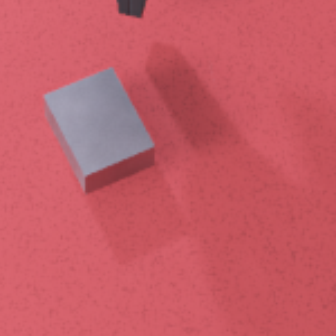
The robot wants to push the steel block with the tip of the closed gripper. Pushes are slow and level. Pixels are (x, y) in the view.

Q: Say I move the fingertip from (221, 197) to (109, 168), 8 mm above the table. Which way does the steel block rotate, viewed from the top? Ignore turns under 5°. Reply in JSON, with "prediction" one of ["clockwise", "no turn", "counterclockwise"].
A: {"prediction": "clockwise"}
